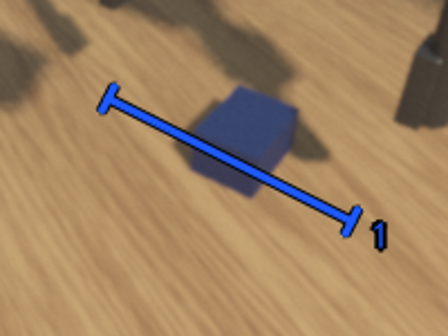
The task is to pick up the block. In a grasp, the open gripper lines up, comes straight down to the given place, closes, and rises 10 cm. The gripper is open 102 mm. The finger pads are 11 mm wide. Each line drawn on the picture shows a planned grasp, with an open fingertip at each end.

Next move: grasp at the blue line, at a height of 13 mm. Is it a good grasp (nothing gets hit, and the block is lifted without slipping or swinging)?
Yes
